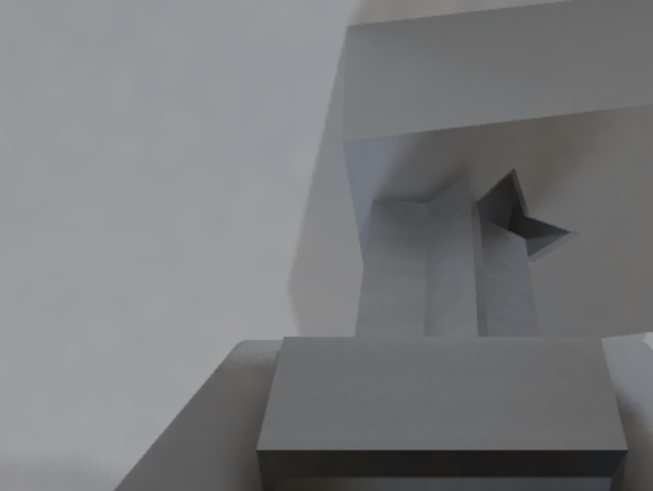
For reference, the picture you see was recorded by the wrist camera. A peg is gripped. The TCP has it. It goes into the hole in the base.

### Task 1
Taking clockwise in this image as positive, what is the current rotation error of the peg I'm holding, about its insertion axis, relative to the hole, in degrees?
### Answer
+4.9°

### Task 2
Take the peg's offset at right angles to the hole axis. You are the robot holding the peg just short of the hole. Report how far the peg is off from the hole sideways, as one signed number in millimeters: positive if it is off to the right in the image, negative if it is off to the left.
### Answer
-4.6 mm

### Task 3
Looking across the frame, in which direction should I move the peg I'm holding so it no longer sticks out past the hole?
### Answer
To the right.

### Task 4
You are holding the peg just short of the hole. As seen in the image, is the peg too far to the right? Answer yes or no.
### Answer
No

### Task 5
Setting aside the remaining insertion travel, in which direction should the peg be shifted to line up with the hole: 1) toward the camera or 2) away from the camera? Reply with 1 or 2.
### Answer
2

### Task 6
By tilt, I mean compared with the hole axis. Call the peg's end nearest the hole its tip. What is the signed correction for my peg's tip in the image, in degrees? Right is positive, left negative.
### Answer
-5.2°
